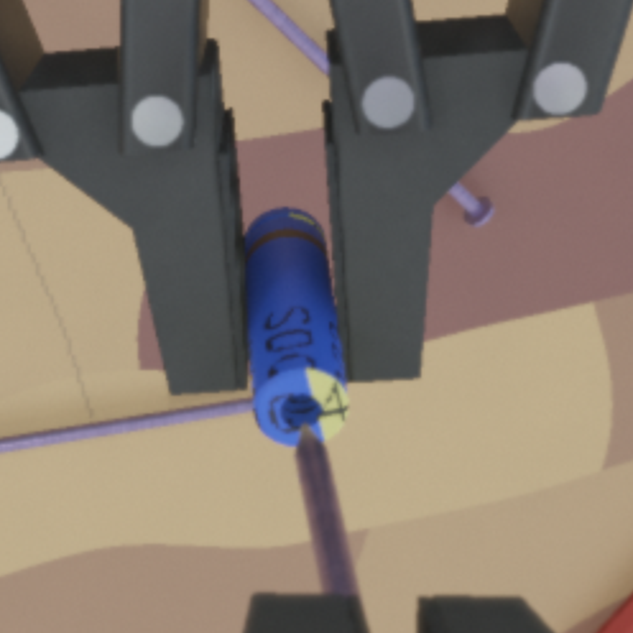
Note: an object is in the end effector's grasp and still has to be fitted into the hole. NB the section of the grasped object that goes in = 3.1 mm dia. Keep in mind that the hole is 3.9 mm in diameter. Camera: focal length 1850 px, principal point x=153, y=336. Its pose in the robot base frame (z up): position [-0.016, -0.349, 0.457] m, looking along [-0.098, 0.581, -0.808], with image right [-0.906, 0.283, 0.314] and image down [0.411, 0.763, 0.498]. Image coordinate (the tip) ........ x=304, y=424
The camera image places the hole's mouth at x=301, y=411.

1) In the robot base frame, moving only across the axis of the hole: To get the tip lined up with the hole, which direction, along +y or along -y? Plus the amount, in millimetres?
+y, 0.9 mm

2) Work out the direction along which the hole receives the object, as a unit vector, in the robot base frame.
[-0.31, 0.08, -0.95]

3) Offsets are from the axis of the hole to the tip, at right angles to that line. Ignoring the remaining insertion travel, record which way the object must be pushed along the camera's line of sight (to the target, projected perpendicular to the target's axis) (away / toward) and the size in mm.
Away, 1.0 mm

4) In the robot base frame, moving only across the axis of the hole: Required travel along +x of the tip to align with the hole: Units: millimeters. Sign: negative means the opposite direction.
0.4

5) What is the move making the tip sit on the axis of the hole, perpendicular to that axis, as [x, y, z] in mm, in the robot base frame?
[0.4, 0.9, 0.0]

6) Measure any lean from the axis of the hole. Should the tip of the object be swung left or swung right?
It should be swung right.

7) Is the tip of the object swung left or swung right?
It's swung left.

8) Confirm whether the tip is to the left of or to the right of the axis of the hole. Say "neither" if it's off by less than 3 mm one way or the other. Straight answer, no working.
neither

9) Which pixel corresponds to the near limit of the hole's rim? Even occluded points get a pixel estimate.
x=299, y=393

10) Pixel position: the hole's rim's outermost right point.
x=322, y=409

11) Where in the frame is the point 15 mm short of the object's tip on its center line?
x=327, y=530

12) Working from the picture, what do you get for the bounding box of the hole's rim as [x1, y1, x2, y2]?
[279, 393, 322, 428]

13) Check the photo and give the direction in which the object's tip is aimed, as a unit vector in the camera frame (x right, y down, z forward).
[-0.05, -0.54, 0.84]

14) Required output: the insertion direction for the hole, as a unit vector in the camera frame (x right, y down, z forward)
[0.01, -0.54, 0.84]

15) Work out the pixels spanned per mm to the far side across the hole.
9.0

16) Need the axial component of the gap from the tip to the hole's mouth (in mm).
3.5 mm

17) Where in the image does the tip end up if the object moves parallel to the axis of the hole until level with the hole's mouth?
x=302, y=402

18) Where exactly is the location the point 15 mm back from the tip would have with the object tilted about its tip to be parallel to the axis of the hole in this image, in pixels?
x=315, y=530
